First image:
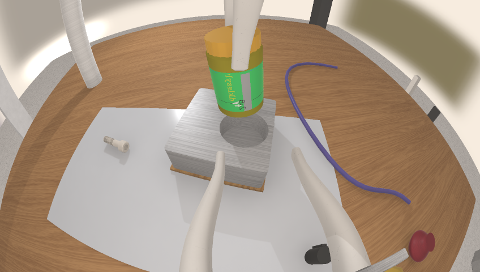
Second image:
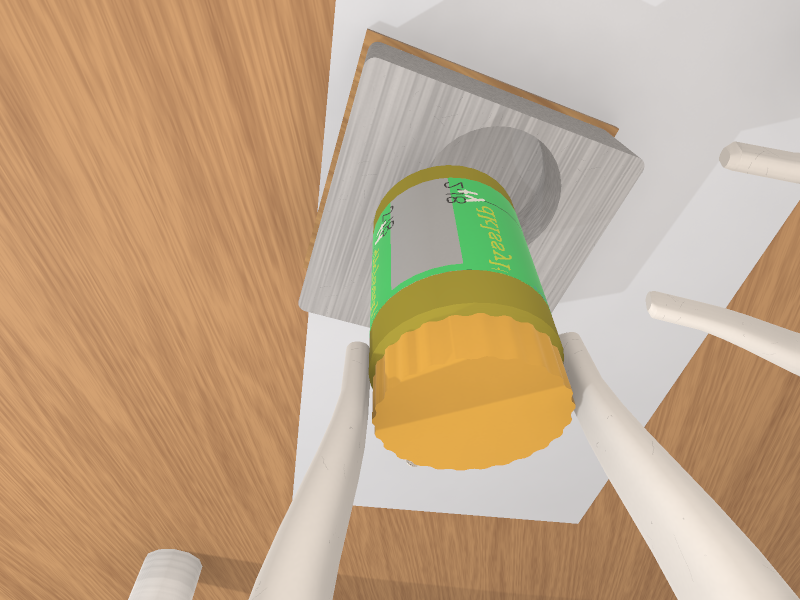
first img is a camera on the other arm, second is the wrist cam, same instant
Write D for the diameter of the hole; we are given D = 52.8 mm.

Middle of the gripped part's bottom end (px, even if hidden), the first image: [240, 102]
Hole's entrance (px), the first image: [244, 127]
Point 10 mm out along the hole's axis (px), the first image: [244, 121]
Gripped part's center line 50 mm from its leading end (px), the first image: [235, 61]
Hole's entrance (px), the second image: [490, 198]
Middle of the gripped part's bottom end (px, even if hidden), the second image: [443, 226]
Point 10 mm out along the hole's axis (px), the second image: [494, 209]
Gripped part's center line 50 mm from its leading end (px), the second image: [459, 333]
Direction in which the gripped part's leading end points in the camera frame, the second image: [-0.03, -0.69, 0.73]
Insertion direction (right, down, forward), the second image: [-0.03, -0.57, 0.82]
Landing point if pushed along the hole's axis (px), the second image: [439, 204]
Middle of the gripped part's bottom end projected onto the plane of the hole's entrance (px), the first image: [239, 115]
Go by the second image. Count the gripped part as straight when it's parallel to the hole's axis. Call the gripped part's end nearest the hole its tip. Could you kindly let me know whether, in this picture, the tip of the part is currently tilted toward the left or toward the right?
The tip is tilted toward the right.
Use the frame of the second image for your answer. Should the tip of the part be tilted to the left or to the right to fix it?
The tip should be tilted to the left.
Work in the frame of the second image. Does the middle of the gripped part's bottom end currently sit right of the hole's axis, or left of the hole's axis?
Left
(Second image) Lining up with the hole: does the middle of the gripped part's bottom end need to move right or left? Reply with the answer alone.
Right
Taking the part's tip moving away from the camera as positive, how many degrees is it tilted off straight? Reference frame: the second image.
-8°
